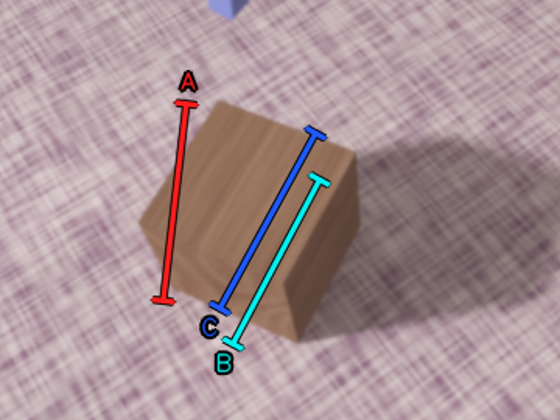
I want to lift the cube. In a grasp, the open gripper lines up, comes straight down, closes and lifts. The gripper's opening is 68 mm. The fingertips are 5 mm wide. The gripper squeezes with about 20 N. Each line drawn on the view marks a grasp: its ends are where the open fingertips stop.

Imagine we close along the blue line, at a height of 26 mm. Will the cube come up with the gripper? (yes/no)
yes
